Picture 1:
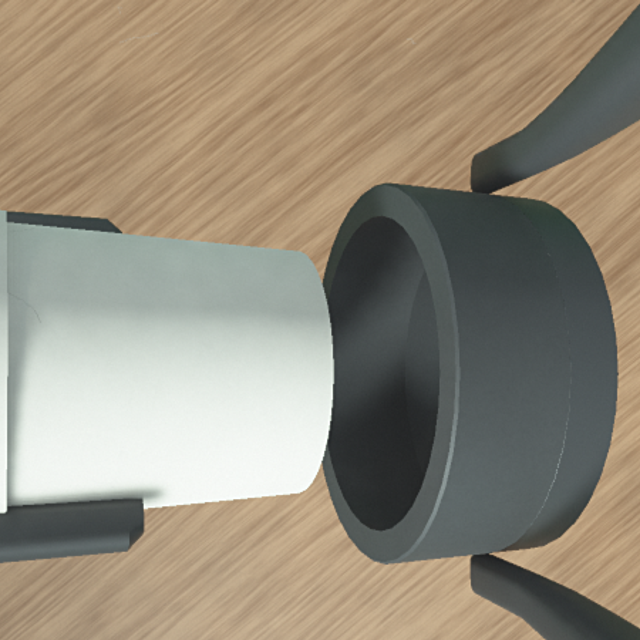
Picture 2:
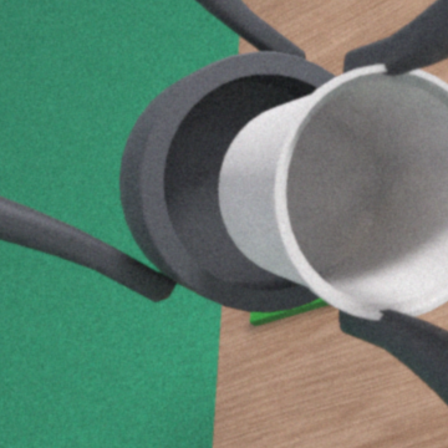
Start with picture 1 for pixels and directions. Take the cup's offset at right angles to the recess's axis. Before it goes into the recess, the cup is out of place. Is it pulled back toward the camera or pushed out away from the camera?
Pushed out

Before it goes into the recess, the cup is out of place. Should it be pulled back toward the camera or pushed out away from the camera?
Pulled back

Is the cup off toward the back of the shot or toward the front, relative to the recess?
Toward the back
